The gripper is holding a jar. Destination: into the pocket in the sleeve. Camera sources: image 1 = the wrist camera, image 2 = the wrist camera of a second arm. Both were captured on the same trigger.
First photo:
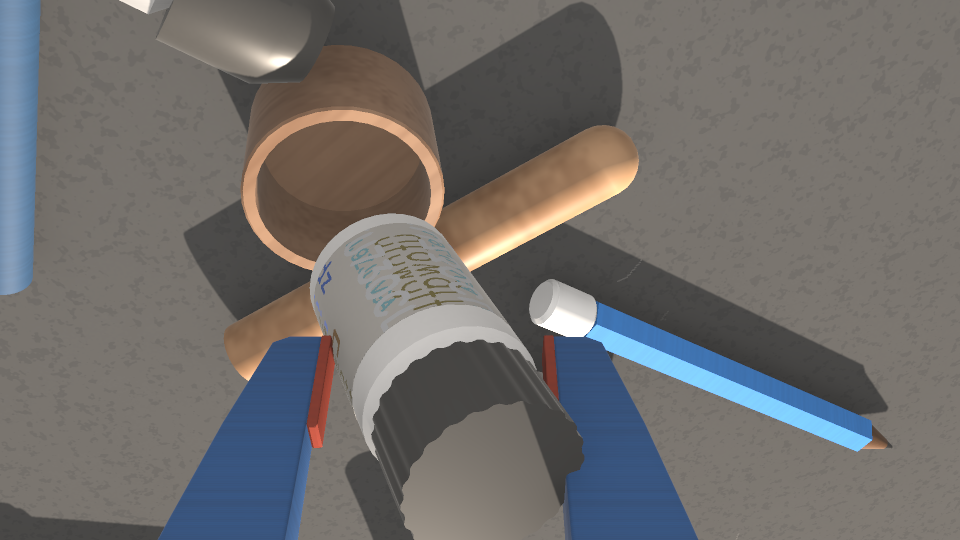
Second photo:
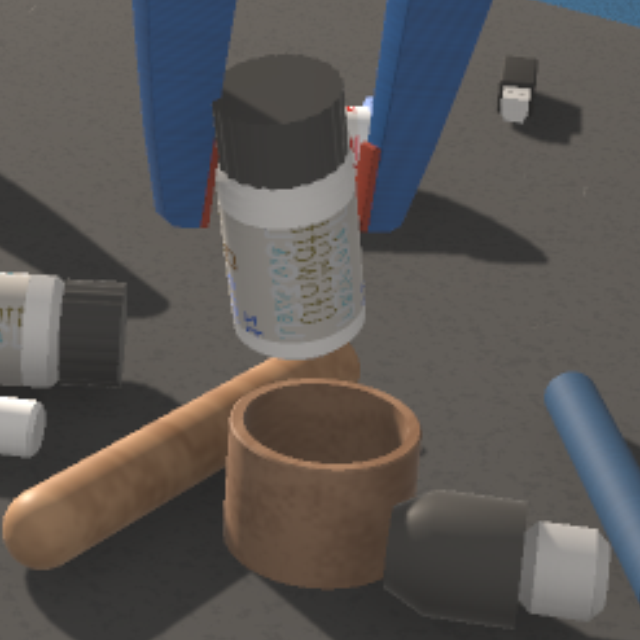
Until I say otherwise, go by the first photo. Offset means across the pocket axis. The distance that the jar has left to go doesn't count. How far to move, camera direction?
2.3 mm toward the camera.
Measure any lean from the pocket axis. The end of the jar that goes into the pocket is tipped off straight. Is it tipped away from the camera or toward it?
away
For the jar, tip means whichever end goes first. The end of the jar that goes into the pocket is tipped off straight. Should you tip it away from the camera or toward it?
toward
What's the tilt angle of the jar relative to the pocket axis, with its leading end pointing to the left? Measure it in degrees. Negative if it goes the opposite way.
13
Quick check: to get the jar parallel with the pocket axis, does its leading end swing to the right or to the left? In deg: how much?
right, 13°
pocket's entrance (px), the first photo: (344, 197)
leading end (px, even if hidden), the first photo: (380, 275)
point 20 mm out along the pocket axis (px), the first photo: (346, 273)
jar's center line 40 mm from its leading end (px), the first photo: (471, 438)
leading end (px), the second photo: (300, 325)
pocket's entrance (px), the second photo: (325, 421)
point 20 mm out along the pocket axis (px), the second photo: (334, 317)
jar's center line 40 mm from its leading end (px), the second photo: (280, 128)
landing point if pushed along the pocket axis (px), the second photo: (293, 419)
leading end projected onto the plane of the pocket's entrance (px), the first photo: (375, 207)
